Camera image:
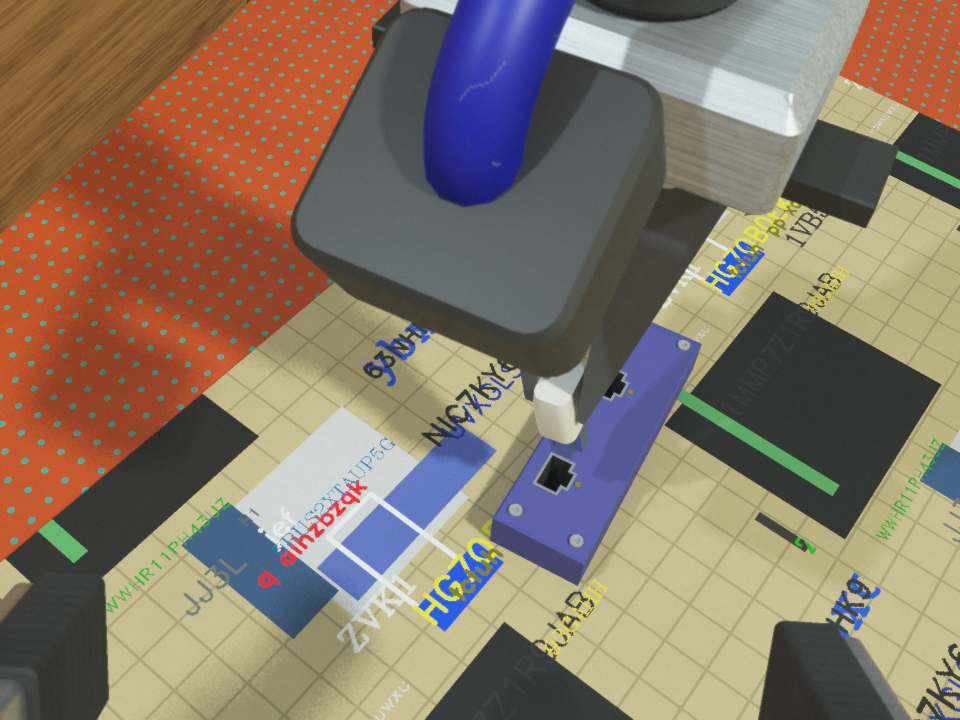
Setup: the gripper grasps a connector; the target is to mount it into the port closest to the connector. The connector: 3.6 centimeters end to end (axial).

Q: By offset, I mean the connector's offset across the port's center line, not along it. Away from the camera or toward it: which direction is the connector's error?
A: Toward the camera.
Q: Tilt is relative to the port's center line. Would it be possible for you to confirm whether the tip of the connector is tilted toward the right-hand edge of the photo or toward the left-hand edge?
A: It is tilted toward the right-hand edge.
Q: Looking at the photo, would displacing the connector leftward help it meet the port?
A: Yes
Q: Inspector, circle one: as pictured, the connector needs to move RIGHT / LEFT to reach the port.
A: Left
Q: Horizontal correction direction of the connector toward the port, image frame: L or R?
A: L
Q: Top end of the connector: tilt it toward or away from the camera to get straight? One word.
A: away
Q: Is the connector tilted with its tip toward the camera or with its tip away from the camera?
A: It's tilted 7° with its tip away from the camera.
